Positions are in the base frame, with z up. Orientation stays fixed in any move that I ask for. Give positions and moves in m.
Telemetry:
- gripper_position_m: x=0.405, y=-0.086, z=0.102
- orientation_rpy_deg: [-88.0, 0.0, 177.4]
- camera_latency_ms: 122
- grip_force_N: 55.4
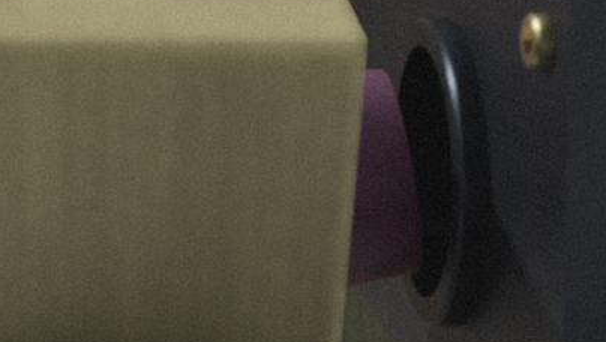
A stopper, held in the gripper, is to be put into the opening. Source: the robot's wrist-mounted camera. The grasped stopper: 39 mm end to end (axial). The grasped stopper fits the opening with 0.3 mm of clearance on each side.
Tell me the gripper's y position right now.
-0.086 m

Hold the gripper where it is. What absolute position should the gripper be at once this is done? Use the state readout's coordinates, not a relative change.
x=0.405, y=-0.086, z=0.102
